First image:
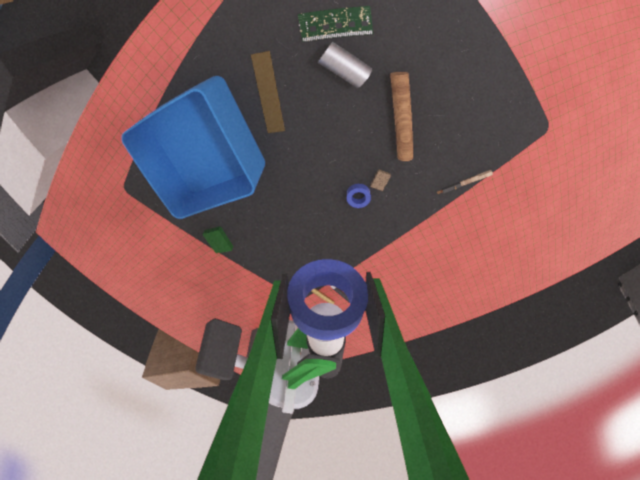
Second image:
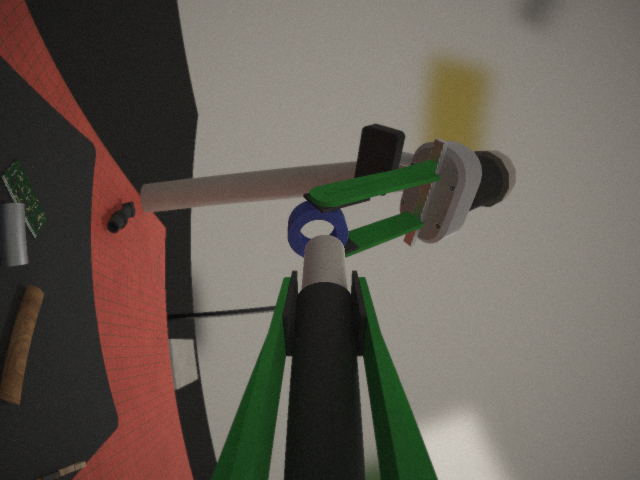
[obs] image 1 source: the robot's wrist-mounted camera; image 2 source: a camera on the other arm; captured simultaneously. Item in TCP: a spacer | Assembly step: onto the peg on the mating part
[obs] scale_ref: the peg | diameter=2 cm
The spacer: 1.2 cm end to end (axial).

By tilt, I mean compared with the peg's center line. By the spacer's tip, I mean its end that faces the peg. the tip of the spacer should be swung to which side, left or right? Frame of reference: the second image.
left
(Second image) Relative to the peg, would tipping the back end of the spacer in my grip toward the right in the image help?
Yes
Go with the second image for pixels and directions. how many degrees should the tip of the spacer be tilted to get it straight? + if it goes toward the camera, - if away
-2°
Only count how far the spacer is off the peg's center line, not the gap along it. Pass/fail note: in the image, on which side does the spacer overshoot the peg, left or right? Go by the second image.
Left
